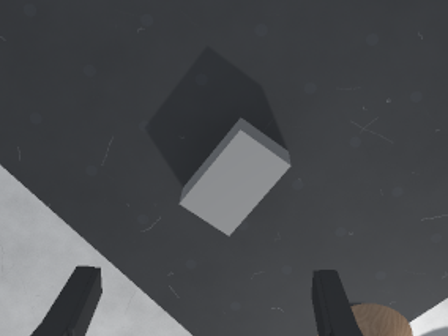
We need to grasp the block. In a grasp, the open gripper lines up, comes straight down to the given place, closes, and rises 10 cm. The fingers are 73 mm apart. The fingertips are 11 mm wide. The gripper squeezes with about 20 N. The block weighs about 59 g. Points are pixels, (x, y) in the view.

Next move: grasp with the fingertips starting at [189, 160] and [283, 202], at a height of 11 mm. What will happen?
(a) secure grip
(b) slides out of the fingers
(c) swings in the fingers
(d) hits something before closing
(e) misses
a
